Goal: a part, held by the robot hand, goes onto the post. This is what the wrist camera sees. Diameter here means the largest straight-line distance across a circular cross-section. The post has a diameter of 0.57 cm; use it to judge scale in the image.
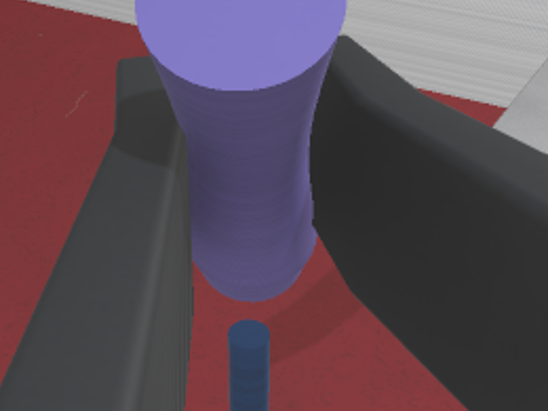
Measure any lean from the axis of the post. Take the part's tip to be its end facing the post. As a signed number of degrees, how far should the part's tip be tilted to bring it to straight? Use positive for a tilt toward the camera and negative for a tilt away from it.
+31°
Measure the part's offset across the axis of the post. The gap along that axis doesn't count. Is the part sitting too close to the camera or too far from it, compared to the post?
Too close
